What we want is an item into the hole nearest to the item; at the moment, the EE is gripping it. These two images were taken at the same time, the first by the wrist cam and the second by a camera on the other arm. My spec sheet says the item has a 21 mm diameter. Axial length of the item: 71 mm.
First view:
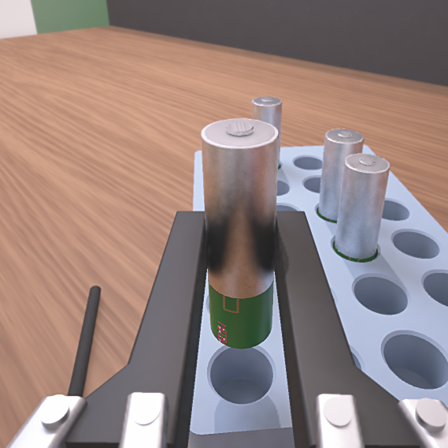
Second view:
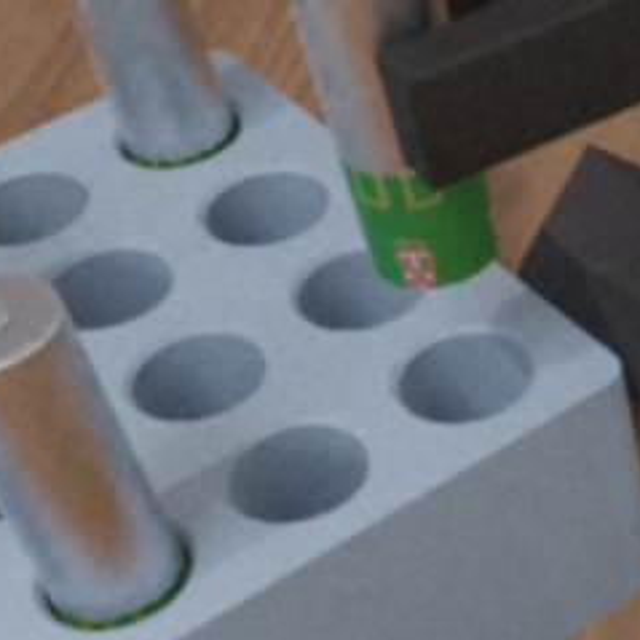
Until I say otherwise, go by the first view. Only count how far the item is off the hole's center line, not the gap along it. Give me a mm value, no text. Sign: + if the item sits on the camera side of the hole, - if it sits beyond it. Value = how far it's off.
1

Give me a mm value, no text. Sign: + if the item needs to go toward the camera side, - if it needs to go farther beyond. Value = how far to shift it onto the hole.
-1

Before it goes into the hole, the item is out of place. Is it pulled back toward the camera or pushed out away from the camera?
Pulled back
